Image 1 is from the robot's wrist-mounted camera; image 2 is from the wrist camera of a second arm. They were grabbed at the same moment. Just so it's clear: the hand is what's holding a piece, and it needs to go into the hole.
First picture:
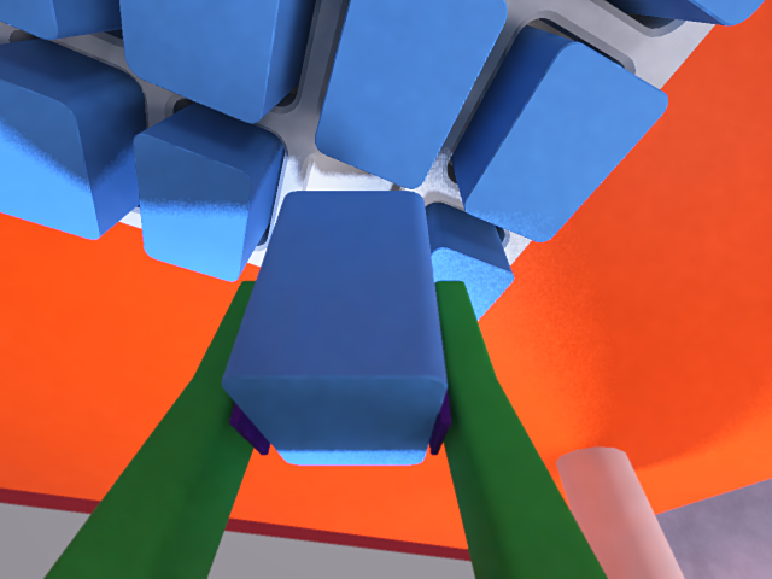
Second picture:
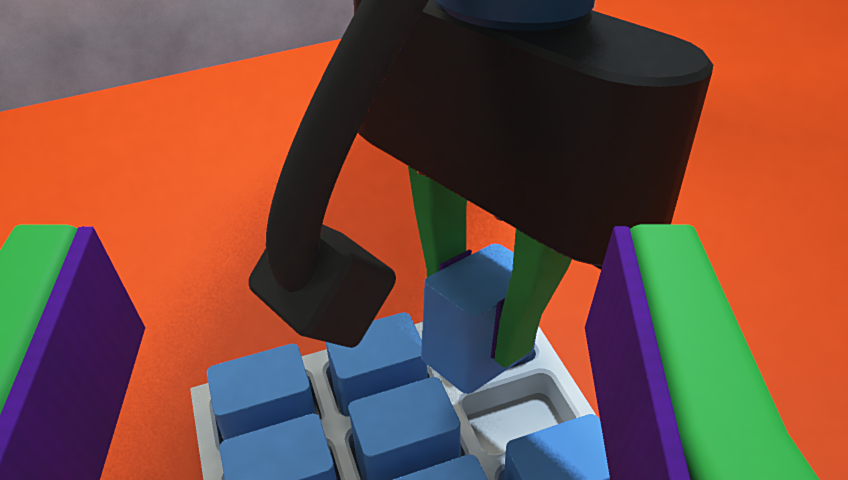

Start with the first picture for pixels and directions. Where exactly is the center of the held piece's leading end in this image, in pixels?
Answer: [359, 264]

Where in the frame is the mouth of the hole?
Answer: [340, 227]

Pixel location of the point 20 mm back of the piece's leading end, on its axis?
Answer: [353, 341]

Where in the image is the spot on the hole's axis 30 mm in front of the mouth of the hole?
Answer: [325, 287]

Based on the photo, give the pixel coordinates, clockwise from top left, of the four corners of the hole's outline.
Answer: [311, 150], [408, 190], [362, 284], [283, 258]

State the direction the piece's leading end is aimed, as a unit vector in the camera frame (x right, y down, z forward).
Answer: [0.00, -0.76, 0.65]

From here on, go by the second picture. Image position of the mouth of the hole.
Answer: [518, 409]

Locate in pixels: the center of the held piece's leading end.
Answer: [477, 353]

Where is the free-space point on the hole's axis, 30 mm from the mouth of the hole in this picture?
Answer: [522, 362]

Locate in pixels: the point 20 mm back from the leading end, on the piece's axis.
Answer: [482, 312]

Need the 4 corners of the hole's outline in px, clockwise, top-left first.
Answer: [457, 396], [547, 367], [581, 423], [486, 455]

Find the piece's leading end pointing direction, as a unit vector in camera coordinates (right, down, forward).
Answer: [-0.04, 0.82, 0.57]

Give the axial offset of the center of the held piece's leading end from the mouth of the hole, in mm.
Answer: 37.5

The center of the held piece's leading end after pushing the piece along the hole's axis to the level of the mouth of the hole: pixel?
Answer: [476, 413]

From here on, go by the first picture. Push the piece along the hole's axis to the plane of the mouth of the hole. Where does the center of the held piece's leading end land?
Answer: [371, 188]

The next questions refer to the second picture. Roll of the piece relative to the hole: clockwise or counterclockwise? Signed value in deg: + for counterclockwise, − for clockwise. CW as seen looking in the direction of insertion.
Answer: 22.2

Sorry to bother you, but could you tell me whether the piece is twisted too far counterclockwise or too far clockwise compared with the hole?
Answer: Counterclockwise

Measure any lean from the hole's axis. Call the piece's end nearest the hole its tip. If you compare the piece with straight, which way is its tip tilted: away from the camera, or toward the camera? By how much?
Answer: Toward the camera, 7.0 degrees

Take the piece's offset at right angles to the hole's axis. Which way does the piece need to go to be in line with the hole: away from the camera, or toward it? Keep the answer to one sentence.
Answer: It needs to go away from the camera.

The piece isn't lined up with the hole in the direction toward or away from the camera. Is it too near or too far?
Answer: Too near

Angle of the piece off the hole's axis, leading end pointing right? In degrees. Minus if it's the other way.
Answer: -2.9

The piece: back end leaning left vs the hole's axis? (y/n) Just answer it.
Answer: no

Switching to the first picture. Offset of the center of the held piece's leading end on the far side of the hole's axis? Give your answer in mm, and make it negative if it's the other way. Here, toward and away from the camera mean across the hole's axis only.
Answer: -16.3
